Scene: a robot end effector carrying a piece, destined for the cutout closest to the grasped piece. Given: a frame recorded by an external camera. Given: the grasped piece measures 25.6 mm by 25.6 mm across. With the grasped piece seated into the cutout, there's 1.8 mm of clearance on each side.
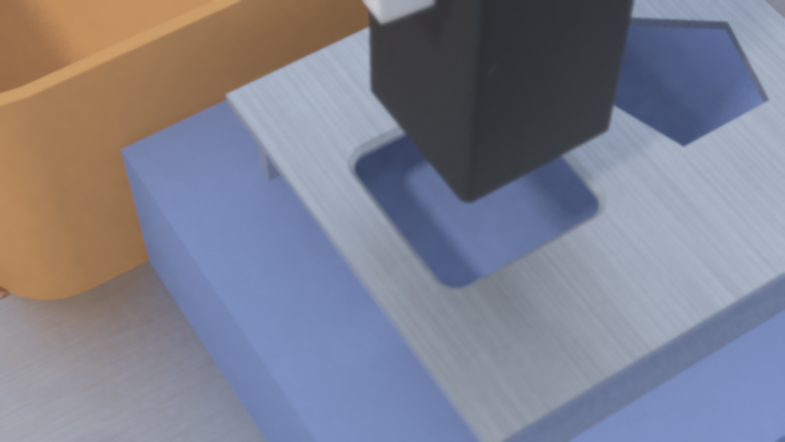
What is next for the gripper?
It's lined up and straight, so guide it straight in.
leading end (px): [488, 106]
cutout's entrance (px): [476, 180]
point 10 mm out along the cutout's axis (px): [479, 140]

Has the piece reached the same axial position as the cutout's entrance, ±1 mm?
no
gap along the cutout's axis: 0.0182 m
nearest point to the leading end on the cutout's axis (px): [481, 104]
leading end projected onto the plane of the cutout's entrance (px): [482, 182]
